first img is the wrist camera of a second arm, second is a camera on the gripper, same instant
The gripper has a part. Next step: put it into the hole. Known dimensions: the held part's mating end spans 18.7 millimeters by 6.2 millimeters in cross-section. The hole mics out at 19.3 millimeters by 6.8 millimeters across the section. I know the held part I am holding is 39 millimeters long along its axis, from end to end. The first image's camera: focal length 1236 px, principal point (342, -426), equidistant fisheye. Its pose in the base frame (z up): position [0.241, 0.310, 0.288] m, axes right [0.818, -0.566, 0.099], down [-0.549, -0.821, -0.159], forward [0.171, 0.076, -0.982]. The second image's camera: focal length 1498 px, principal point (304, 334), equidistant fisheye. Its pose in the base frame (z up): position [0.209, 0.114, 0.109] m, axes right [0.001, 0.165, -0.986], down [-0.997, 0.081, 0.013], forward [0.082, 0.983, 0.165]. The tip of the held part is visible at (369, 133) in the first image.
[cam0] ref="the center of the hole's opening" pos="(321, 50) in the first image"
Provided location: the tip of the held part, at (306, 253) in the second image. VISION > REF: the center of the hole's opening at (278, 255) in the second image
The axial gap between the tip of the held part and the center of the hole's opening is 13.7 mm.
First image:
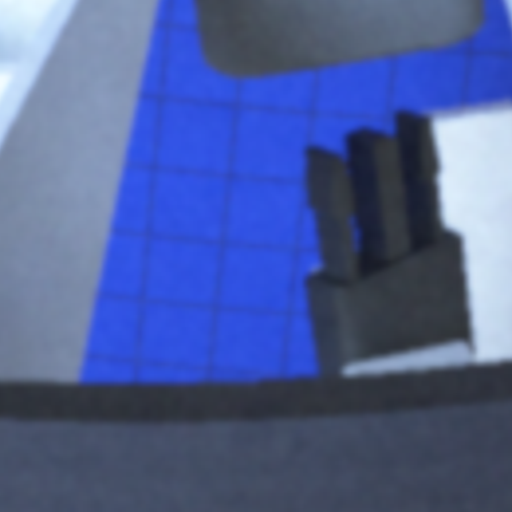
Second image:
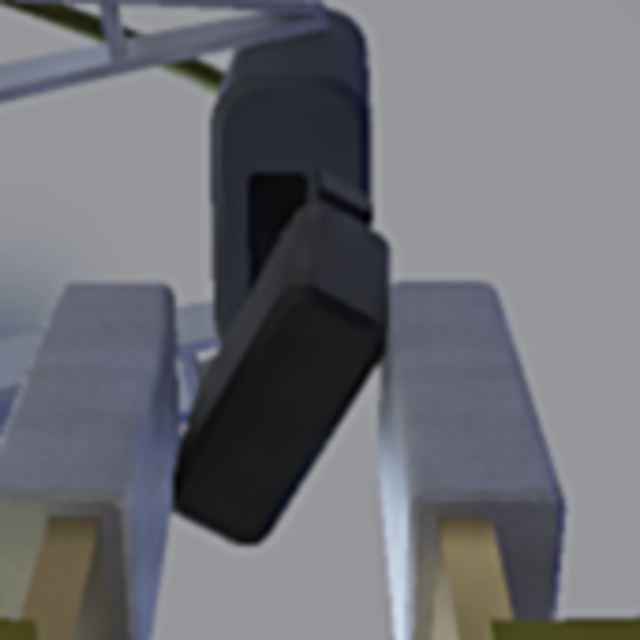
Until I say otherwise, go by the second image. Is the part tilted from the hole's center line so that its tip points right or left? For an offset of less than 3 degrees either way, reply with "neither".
neither
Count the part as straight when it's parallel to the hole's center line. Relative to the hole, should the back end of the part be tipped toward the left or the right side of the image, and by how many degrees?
Toward the right side, 2 degrees
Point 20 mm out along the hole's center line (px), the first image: (339, 193)
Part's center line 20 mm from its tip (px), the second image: (291, 329)
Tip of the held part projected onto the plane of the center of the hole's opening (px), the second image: (309, 210)
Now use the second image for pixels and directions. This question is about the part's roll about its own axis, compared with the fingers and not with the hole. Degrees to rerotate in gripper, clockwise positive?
-29°
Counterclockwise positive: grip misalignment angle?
-29°
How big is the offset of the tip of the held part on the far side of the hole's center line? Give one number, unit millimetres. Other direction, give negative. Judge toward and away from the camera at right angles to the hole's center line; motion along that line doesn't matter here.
-5.6
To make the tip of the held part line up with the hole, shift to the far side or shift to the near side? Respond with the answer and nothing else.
Far side
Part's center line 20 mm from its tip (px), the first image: (386, 266)
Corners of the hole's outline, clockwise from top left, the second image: (246, 171), (309, 172), (309, 336), (249, 336)
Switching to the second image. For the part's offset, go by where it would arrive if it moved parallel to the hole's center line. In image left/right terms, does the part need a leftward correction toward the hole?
Yes
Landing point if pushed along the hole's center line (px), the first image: (357, 35)
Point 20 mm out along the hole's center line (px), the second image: (269, 325)
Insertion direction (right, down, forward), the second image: [0.03, -0.39, 0.92]
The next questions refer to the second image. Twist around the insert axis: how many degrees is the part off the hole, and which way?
29°, clockwise
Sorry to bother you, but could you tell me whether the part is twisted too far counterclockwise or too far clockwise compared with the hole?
Clockwise
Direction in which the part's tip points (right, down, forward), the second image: [0.07, -0.39, 0.92]
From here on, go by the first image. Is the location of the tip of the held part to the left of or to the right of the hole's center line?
Right
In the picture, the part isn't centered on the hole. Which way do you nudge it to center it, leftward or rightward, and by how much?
Leftward, 4.7 mm
